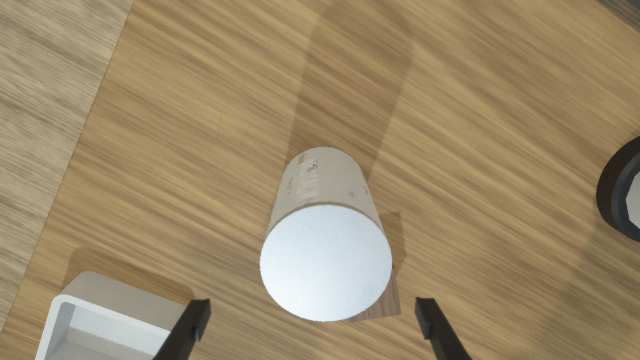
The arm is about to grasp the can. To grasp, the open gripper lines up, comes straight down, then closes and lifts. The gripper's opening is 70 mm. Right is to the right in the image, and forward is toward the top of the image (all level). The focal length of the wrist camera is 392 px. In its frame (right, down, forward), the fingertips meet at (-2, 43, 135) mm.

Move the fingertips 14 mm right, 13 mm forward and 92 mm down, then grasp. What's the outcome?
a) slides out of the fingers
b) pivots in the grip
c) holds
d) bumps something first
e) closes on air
a

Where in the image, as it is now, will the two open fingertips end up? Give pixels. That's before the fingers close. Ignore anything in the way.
(276, 183) and (402, 182)

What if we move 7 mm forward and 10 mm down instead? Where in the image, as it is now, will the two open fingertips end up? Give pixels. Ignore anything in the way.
(215, 272) and (408, 271)

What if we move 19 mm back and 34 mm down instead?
(234, 293) and (393, 292)
